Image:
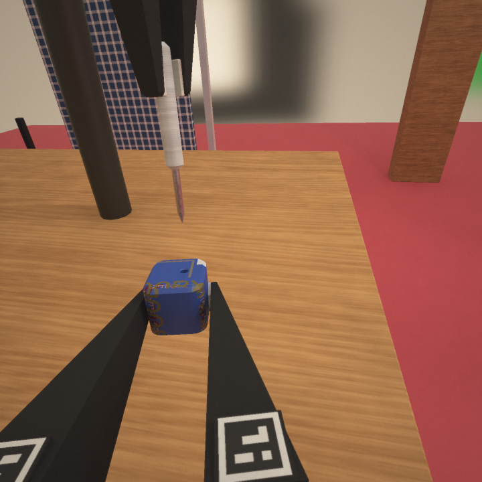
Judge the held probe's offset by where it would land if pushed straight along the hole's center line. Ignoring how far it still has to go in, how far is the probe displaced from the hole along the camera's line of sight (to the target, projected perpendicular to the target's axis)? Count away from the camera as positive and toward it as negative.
+13.0 mm
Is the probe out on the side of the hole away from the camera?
Yes
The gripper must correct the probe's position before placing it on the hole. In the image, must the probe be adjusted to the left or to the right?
To the left
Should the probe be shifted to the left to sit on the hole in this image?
Yes
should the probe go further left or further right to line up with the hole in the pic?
further left
